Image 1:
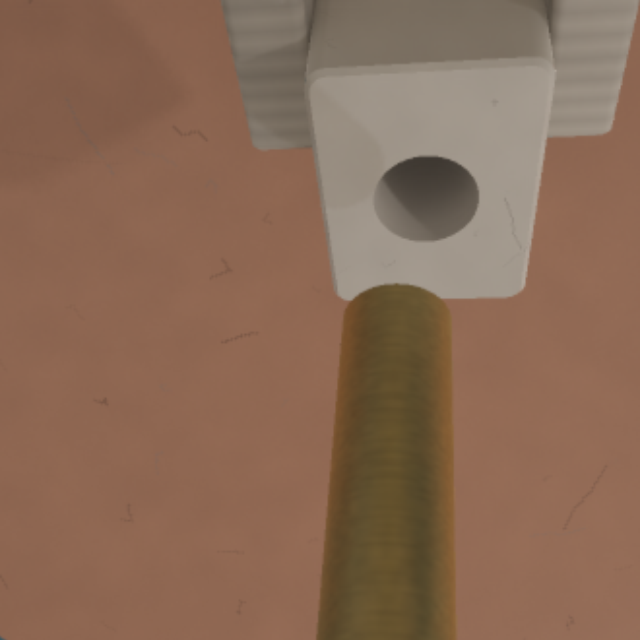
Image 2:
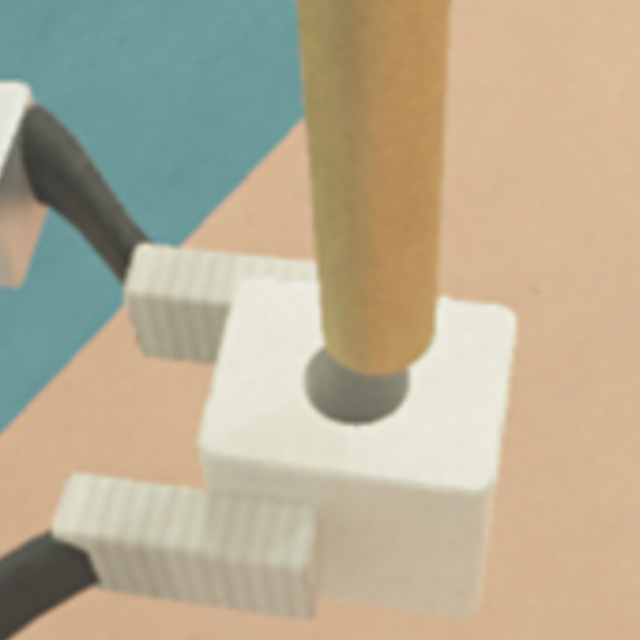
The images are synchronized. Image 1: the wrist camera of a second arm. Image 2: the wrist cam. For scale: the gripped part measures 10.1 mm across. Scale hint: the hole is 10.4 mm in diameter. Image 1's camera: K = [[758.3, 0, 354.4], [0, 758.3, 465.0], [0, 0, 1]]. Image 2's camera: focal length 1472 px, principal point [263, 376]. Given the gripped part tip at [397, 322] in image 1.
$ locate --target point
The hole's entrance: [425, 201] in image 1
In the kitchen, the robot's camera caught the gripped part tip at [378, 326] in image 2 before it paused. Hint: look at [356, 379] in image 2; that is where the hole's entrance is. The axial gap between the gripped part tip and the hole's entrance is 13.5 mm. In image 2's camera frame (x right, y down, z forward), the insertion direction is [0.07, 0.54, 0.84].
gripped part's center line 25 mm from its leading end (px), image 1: [388, 571]
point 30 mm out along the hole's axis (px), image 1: [426, 459]
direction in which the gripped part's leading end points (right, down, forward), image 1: [0.05, -0.85, 0.52]
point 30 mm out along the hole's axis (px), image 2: [351, 175]
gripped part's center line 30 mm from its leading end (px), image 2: [374, 84]
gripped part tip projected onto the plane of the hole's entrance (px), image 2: [378, 407]
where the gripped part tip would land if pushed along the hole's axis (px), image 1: [399, 222]
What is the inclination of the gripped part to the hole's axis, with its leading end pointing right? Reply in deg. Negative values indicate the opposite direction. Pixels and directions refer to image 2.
0
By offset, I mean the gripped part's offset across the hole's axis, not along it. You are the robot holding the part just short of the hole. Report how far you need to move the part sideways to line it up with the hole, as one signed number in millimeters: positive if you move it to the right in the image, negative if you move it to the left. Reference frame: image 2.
-2 mm
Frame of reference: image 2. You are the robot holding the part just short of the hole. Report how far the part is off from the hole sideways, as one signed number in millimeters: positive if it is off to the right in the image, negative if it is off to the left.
+2 mm
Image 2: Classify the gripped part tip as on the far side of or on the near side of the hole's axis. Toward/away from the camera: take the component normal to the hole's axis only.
near side
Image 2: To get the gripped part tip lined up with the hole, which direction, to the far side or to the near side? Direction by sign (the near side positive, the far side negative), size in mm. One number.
-3
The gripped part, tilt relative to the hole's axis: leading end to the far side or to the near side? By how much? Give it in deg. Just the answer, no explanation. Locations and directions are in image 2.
0°
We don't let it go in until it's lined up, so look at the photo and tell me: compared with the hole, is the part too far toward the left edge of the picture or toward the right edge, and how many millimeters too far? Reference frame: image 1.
Toward the left edge, 3 mm
